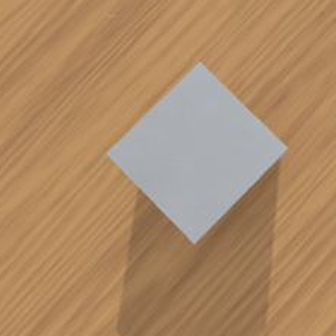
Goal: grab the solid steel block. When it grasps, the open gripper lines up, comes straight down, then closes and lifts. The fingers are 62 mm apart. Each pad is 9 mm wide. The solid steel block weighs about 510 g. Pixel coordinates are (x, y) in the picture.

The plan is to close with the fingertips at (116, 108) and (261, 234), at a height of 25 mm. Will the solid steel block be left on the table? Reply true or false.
false
